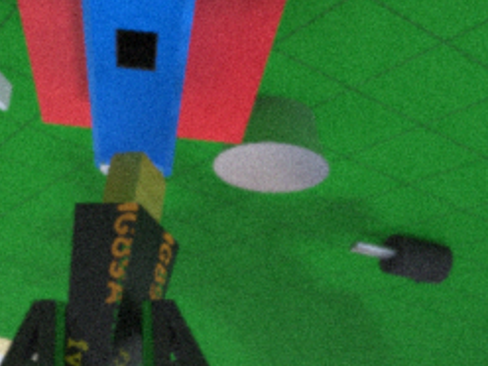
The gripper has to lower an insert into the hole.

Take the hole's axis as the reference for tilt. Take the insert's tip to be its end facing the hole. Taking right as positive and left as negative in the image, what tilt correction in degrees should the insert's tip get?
-2°

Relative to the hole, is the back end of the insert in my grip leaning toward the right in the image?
No

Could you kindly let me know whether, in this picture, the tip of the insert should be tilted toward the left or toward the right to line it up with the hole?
The tip should be tilted toward the left.

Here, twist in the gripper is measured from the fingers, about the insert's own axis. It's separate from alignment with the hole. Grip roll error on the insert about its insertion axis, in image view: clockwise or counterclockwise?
counterclockwise

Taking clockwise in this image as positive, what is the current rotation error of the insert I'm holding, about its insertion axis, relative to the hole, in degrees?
-24°

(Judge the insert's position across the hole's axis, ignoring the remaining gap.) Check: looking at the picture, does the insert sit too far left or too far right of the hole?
Too far right

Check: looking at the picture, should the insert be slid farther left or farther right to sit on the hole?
Farther left

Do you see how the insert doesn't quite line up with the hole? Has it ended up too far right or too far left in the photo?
It's ended up too far right.
